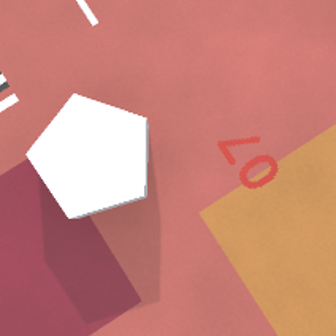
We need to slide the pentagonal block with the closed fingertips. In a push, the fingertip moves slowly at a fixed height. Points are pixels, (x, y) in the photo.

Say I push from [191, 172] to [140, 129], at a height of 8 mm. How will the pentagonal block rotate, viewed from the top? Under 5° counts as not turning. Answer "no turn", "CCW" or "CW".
CCW
